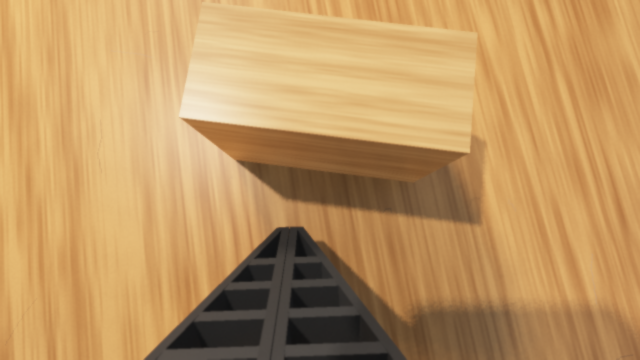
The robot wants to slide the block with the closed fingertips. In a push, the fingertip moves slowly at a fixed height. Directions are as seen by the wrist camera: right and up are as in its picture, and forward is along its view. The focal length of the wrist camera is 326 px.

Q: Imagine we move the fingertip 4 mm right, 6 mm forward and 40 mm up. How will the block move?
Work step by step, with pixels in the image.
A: The push goes from (292, 249) to (305, 122).
In the image, it goes mostly up.
The center of mass is at (328, 110). Projected to the push's height, it's at (328, 124).
The push's line passes left of the center of mass.
Pushing up, left of the center of mass, turns it clockwise.
Answer: It slides, and turns clockwise by about 25° (seen from above).
